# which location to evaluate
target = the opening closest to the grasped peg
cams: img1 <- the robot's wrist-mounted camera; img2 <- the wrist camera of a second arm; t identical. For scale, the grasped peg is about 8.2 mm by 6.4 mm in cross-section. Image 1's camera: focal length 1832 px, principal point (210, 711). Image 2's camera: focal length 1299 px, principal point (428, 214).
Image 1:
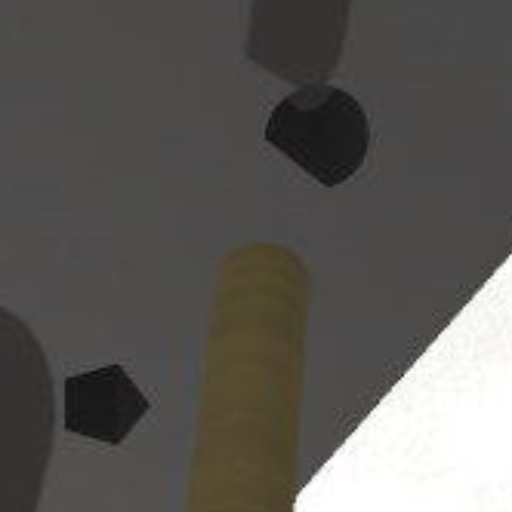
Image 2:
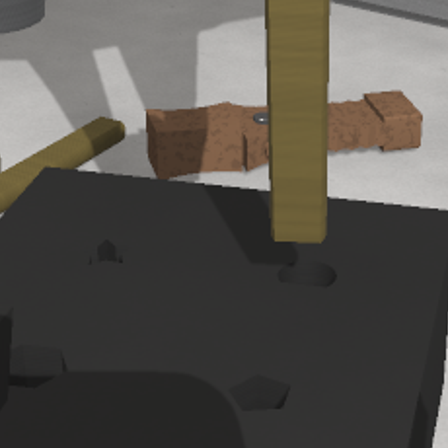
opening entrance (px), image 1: (317, 138)
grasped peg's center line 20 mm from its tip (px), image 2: (298, 127)
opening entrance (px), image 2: (307, 275)
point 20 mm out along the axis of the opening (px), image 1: (342, 214)
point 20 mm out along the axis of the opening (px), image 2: (309, 161)
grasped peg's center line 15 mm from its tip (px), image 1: (251, 388)

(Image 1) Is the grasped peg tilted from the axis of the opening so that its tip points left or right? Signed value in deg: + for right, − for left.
10

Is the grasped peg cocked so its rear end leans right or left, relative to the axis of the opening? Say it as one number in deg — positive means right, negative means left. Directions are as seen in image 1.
-10
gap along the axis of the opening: 13.2 mm

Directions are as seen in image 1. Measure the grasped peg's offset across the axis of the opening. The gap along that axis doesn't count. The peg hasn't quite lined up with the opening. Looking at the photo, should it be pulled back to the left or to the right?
It should be pulled back to the right.

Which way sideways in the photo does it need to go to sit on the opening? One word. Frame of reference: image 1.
right
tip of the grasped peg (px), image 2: (298, 232)
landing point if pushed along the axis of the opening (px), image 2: (297, 308)

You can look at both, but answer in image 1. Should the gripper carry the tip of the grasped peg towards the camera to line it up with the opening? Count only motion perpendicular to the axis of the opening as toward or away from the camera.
yes

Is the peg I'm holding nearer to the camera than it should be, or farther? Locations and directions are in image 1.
It's farther than it should be.
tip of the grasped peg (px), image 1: (262, 281)
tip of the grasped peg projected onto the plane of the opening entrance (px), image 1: (251, 228)
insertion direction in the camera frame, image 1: [-0.05, -0.56, 0.82]

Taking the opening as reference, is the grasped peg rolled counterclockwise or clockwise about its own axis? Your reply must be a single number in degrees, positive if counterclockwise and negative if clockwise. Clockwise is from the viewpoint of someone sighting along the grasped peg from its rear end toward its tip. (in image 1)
8

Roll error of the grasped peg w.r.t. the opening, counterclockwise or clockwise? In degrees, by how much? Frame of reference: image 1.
8 degrees counterclockwise

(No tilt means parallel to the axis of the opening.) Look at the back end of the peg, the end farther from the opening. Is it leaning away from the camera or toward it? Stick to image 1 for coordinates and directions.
Away

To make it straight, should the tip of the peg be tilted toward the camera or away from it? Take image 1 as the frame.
The tip should be tilted 10° away from the camera.

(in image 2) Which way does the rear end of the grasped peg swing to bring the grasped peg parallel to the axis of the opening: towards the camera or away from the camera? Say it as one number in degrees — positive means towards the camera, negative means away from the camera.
-15
